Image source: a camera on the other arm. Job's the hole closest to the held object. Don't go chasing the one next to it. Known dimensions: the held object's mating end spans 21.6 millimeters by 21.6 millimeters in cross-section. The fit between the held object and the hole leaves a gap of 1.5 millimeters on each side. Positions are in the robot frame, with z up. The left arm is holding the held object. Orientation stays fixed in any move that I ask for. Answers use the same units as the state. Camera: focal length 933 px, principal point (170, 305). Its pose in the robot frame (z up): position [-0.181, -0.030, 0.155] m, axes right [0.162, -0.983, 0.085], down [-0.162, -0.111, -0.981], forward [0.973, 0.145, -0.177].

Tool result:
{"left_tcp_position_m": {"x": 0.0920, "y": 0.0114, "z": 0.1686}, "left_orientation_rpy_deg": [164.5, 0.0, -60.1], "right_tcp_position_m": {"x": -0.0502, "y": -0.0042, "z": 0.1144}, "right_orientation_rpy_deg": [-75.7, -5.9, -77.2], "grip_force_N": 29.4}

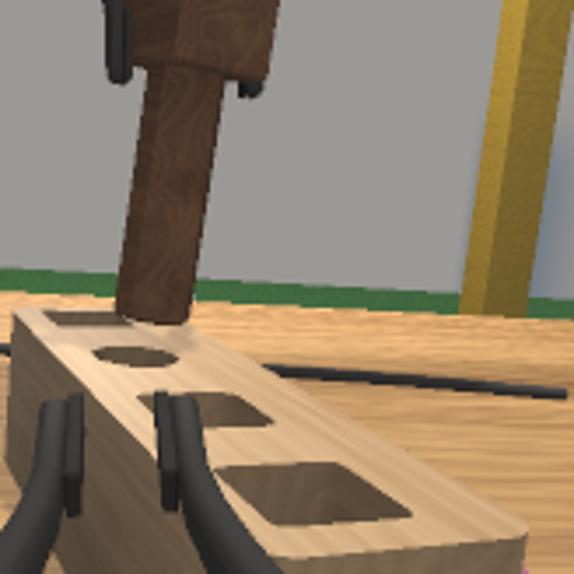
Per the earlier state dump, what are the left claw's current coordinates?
{"x": 0.0920, "y": 0.0114, "z": 0.1686}
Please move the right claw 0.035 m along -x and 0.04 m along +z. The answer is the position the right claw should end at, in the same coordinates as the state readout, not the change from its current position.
{"x": -0.0852, "y": -0.0042, "z": 0.1544}
